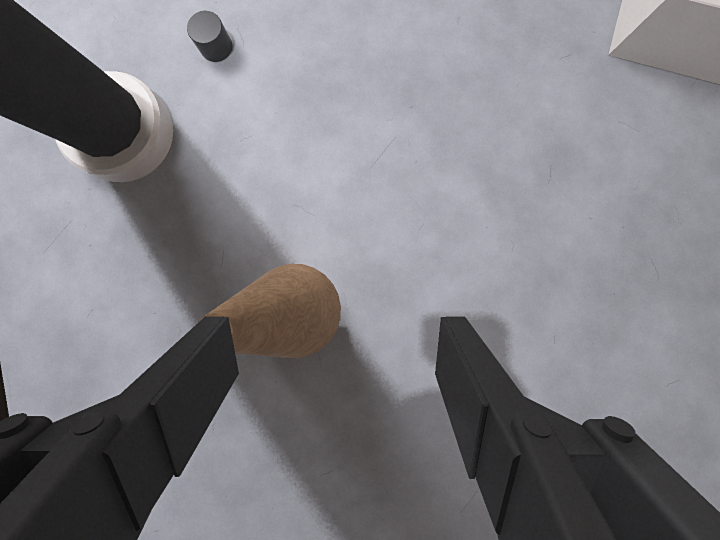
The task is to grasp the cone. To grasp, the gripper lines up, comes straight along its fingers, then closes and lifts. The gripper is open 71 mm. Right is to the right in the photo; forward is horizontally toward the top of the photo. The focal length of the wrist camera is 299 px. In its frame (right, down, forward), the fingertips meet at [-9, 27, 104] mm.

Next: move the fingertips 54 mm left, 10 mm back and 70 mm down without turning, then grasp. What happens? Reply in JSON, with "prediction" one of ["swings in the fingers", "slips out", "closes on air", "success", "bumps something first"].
{"prediction": "success"}
